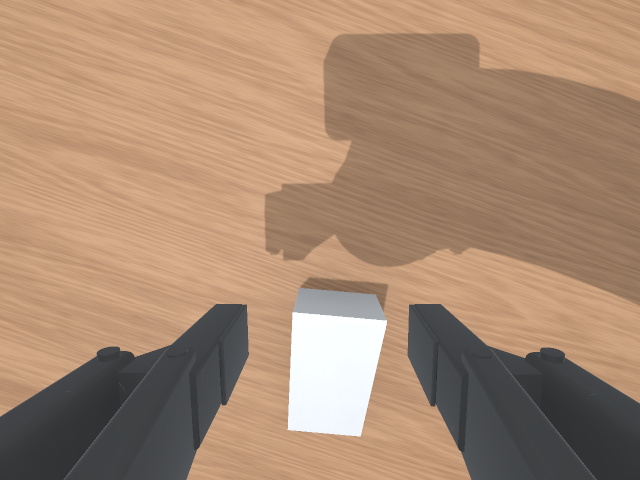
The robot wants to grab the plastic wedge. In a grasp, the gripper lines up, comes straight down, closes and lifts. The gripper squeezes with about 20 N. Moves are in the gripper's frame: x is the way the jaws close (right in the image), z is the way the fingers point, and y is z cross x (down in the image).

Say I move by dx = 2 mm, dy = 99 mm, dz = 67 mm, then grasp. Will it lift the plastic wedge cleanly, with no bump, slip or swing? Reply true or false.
false
